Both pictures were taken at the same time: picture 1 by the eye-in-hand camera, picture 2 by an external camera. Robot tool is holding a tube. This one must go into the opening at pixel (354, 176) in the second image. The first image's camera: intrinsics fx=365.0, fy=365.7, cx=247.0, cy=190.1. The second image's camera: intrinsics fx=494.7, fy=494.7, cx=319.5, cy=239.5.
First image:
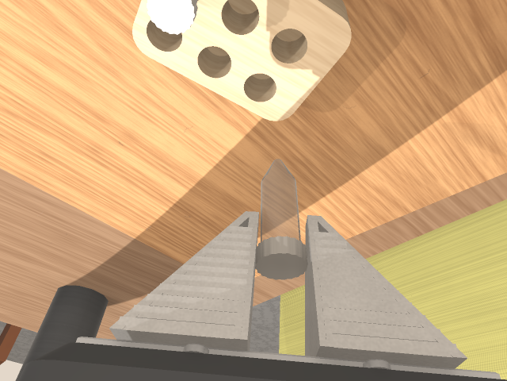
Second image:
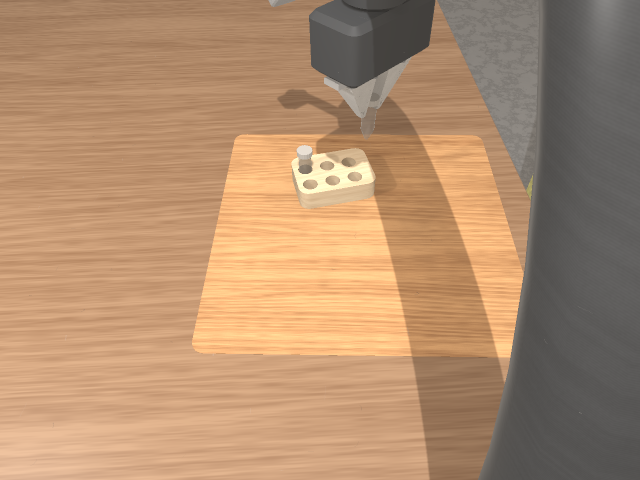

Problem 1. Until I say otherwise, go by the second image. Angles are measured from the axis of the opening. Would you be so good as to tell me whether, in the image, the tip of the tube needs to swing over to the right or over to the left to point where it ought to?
It needs to swing 2.2° over to the right.
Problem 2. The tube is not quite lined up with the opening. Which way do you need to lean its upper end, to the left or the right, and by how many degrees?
To the left, 2.2°
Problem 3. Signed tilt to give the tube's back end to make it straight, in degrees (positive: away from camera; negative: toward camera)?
-2.1°
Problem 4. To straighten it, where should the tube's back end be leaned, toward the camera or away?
It should be leaned toward the camera.
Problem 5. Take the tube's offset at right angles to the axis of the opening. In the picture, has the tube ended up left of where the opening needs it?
No
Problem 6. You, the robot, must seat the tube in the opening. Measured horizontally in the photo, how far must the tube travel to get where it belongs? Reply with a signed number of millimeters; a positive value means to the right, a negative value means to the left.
-8.5 mm
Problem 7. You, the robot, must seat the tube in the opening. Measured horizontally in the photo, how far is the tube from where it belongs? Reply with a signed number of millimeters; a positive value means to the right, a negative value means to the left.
+8.5 mm
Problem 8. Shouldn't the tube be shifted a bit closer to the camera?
Yes
